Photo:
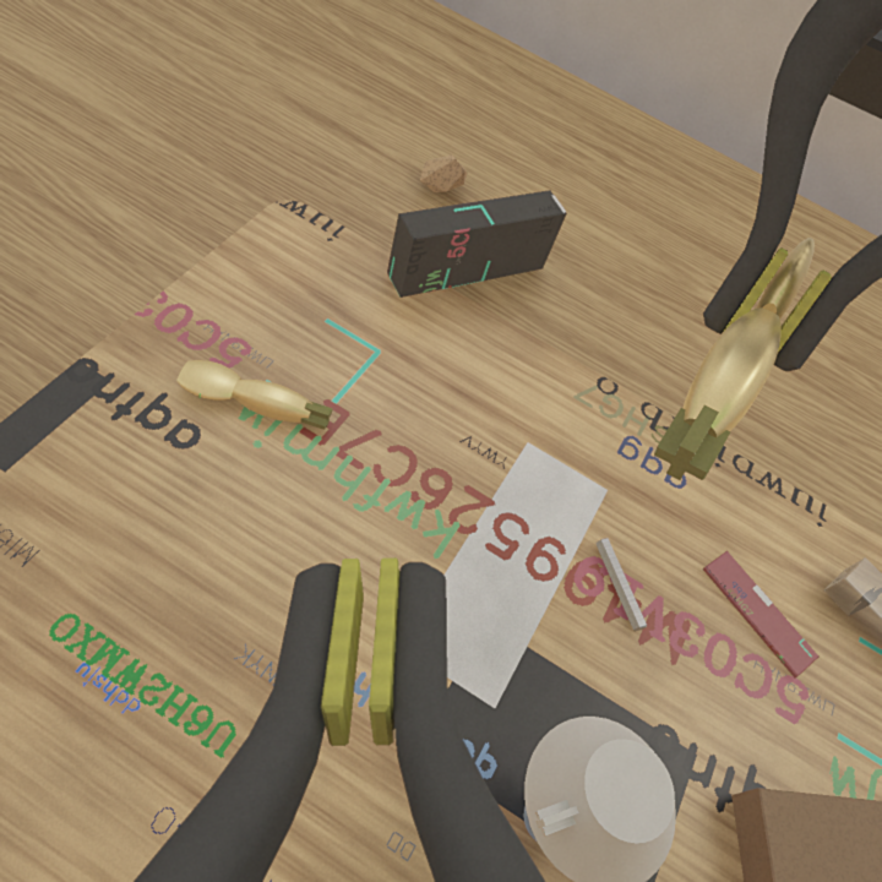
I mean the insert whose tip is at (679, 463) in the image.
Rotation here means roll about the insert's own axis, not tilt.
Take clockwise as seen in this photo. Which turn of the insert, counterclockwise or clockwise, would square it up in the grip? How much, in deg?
Clockwise, 6°
